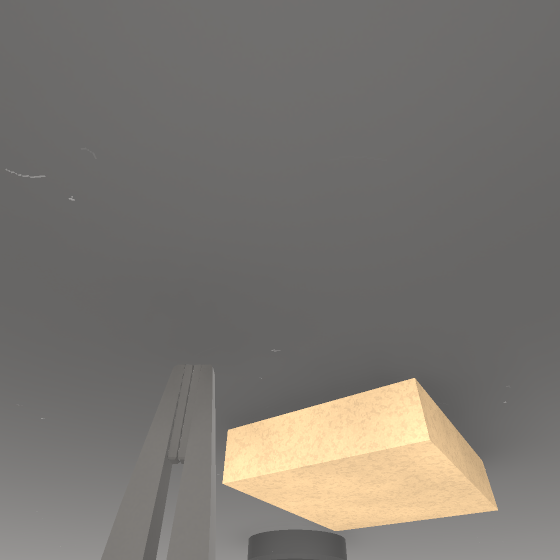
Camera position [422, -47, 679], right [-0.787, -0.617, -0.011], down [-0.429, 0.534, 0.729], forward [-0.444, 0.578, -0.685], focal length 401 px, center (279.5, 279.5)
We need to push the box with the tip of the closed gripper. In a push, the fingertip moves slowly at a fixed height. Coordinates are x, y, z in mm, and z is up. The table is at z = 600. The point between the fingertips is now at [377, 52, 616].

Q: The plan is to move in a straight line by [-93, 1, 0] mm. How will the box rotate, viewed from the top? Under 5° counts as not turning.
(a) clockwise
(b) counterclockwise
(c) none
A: a

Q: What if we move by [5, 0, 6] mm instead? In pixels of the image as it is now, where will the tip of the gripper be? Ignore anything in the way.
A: [177, 381]
